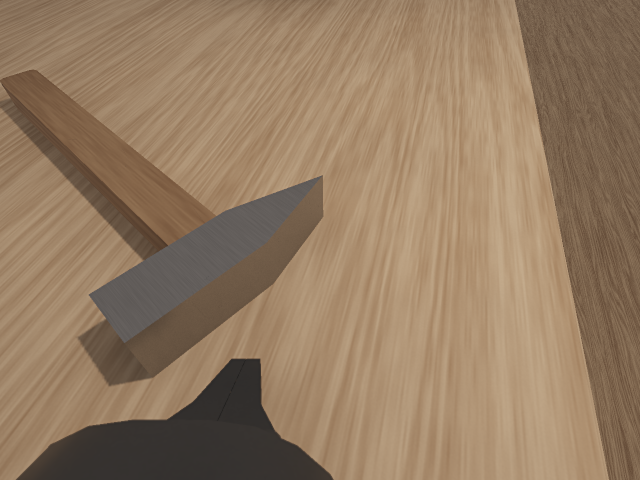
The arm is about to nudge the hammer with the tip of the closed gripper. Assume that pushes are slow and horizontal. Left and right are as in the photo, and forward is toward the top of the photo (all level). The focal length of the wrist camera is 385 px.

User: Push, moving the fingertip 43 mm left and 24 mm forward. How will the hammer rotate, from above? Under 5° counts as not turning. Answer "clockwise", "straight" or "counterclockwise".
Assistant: clockwise

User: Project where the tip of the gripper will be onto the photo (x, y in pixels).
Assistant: (147, 318)

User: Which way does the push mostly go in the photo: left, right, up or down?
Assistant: left

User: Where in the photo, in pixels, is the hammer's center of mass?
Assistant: (196, 249)
